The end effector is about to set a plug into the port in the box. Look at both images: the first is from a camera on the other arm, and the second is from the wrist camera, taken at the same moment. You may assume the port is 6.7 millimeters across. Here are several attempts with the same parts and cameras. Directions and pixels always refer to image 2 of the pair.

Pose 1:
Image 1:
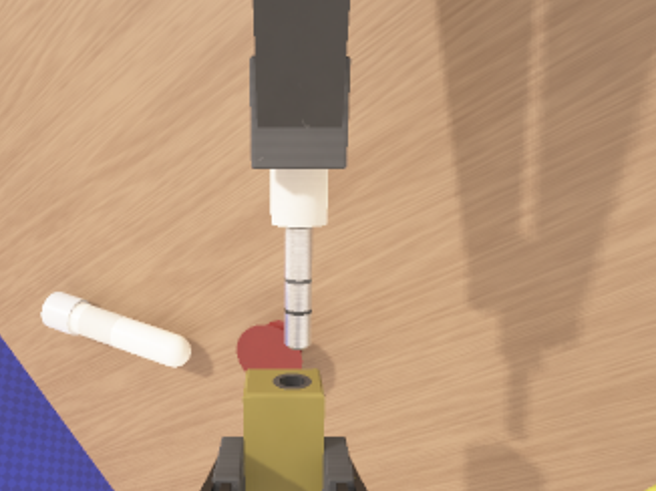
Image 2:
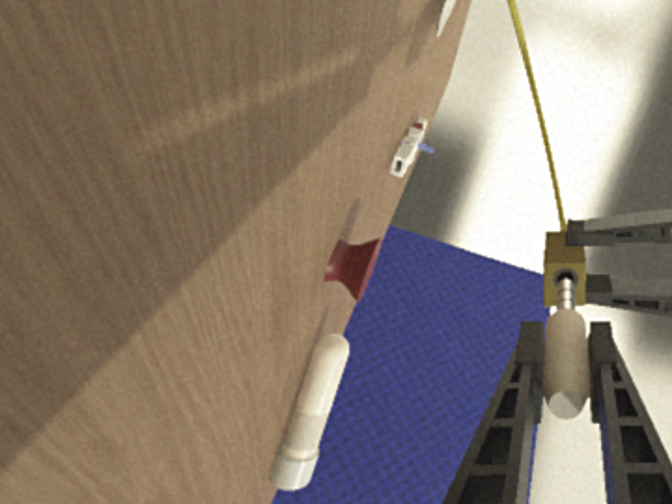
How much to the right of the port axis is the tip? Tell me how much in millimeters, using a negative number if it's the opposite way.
0.1
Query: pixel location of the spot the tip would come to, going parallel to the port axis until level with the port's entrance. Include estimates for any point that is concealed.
[565, 276]

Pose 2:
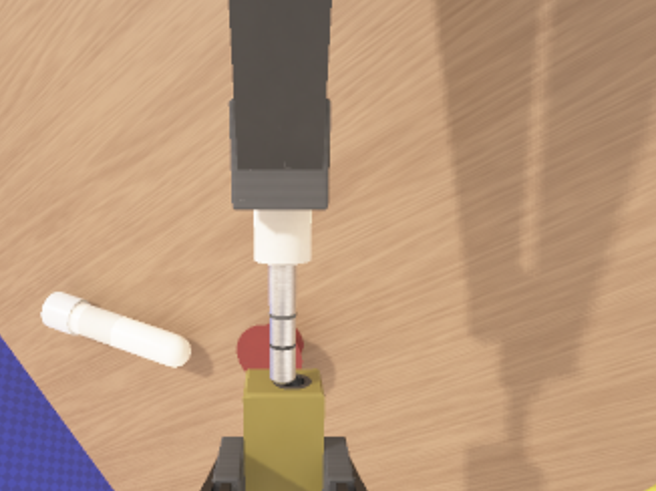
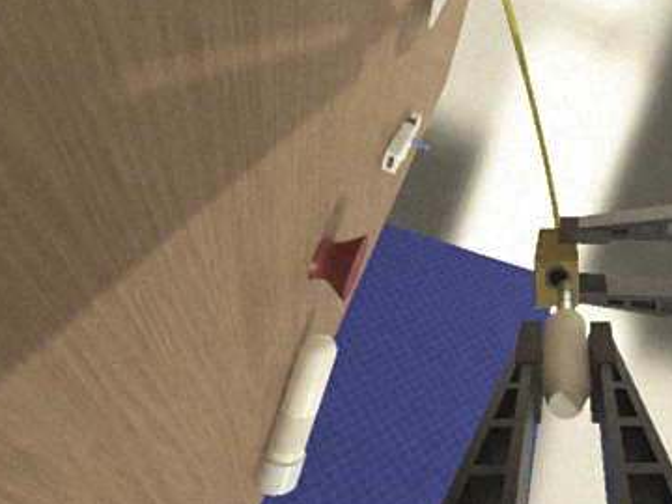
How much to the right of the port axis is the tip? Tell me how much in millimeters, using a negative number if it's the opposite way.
3.2
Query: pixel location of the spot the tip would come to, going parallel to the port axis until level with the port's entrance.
[566, 284]

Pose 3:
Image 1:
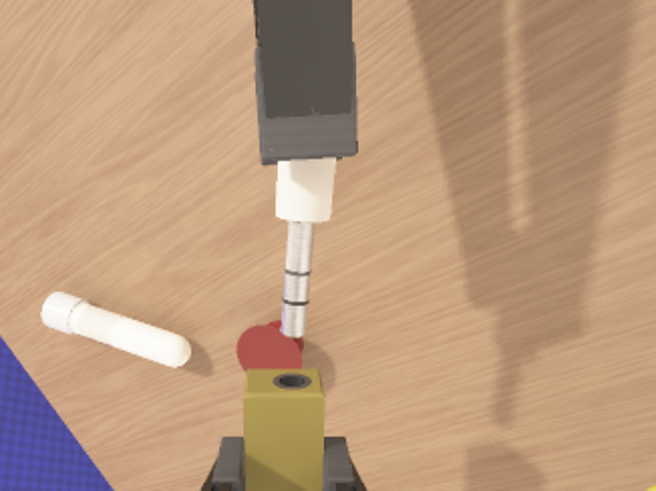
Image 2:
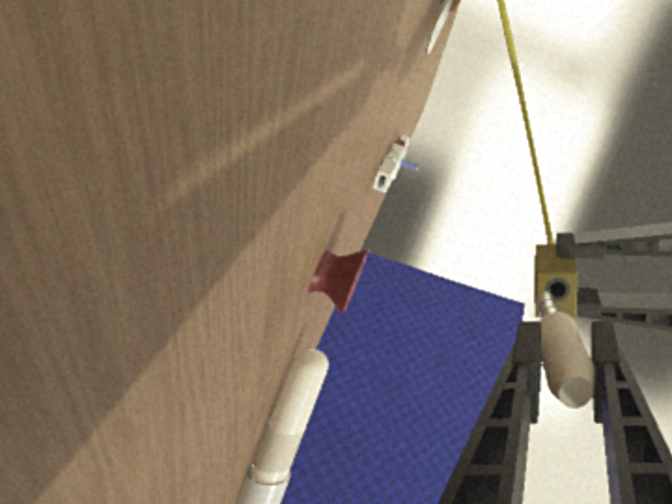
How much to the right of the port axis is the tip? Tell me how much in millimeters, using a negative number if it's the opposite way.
-4.9
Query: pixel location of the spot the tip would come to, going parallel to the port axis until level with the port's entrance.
[545, 288]
